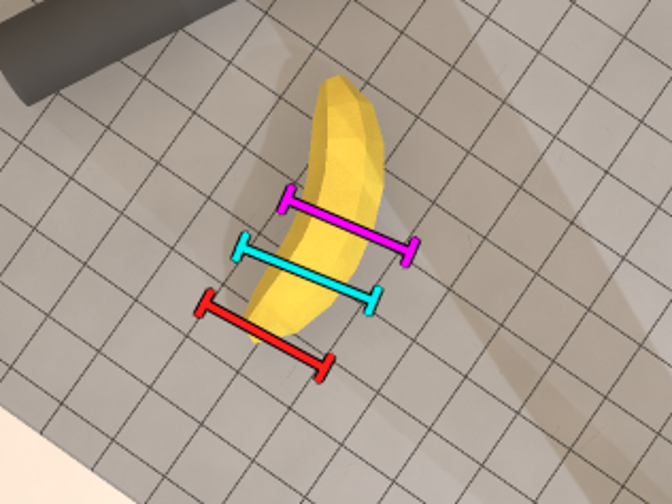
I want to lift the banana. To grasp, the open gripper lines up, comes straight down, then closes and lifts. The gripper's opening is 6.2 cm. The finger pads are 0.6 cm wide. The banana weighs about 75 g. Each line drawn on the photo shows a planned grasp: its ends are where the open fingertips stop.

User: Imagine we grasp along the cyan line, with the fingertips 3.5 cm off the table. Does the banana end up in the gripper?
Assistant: No
